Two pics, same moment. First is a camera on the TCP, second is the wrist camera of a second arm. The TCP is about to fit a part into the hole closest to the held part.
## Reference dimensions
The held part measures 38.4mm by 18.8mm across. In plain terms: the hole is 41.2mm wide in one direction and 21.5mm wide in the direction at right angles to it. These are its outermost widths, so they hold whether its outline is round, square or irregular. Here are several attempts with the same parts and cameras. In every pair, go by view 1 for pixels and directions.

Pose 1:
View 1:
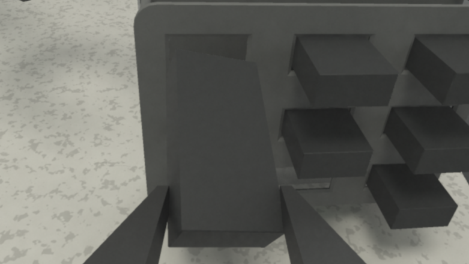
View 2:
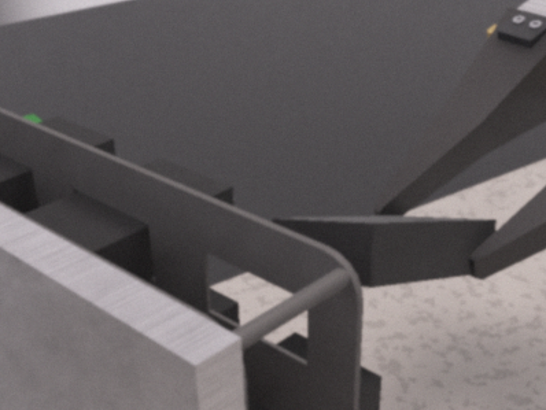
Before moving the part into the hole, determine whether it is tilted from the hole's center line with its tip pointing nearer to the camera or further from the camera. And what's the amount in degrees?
nearer, 21°

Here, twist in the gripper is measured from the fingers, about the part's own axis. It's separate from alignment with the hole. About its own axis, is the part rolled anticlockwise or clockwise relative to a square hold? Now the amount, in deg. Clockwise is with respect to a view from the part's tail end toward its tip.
clockwise, 20°

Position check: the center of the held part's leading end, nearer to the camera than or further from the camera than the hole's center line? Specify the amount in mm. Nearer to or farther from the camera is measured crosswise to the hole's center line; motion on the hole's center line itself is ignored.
nearer, 6.9 mm

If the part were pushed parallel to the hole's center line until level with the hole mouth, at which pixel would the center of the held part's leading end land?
(207, 44)

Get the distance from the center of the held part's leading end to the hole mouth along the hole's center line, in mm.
25.0 mm

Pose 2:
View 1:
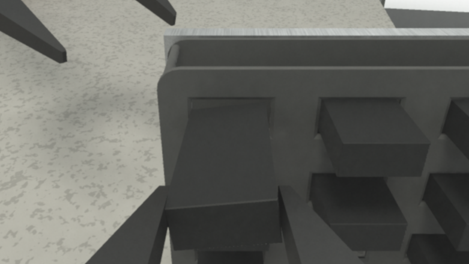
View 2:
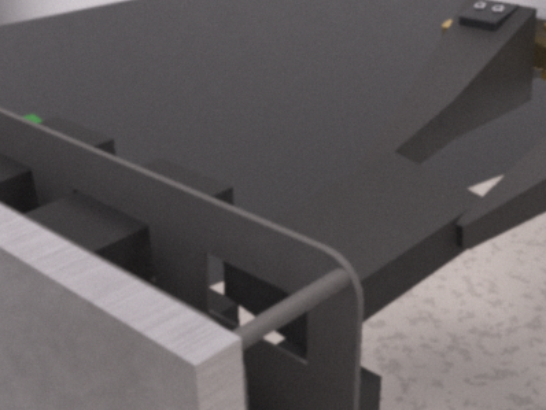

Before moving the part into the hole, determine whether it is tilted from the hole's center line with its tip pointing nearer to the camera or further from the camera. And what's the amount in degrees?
further, 4°

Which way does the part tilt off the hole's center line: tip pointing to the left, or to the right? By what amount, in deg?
right, 2°

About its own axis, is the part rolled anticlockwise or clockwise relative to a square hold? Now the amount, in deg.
anticlockwise, 8°

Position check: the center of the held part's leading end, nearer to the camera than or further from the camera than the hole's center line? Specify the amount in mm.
further, 0.6 mm

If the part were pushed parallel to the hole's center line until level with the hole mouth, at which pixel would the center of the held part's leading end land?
(230, 119)

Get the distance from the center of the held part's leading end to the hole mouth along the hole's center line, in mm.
2.0 mm

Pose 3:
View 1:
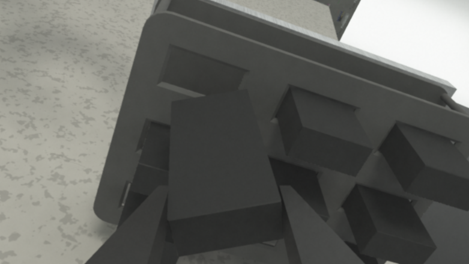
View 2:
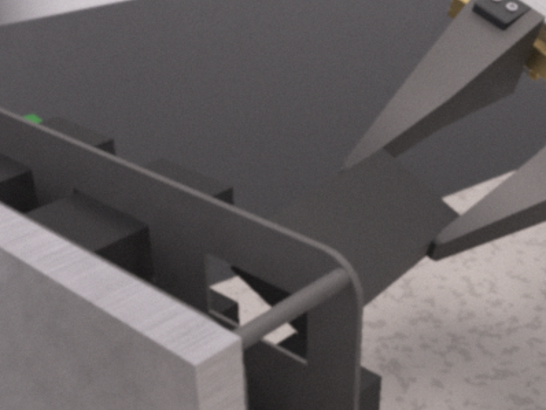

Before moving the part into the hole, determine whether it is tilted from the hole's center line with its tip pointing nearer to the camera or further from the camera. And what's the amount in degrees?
nearer, 1°

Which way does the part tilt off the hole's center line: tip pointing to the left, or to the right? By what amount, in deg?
left, 6°

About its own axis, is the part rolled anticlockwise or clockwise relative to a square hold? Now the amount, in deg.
anticlockwise, 8°

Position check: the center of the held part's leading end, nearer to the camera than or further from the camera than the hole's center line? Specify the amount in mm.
further, 9.5 mm

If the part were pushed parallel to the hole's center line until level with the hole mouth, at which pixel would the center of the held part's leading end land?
(212, 94)

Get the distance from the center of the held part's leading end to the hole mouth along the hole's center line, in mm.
17.6 mm
